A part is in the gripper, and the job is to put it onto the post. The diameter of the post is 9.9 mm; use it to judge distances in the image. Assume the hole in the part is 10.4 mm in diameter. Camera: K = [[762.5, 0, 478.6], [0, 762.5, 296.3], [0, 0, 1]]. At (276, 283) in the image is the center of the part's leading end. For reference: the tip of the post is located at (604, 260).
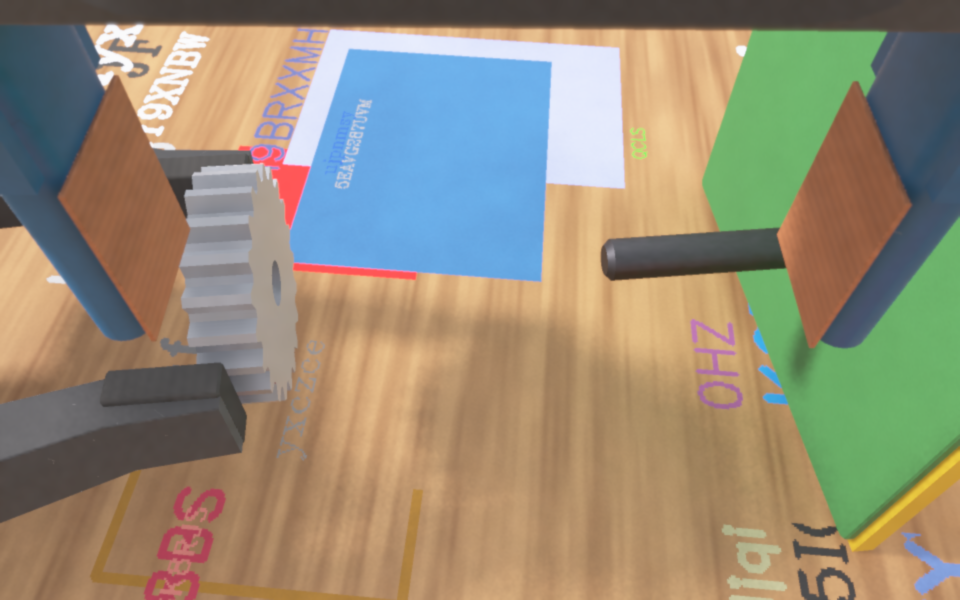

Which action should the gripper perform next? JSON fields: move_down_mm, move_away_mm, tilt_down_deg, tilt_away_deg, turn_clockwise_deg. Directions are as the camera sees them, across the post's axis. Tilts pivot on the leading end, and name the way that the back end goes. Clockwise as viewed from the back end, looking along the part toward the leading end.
{"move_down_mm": -0.1, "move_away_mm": -0.1, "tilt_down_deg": 0, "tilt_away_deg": 0, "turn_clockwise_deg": 0}
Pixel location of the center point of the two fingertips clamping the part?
(246, 288)
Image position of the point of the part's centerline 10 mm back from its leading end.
(231, 286)
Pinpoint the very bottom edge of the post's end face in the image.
(605, 275)
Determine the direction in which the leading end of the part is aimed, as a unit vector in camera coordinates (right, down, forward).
[1.00, -0.07, 0.07]
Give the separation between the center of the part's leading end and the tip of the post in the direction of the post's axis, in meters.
0.0753 m
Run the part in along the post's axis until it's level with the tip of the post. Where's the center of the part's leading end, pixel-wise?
(604, 260)
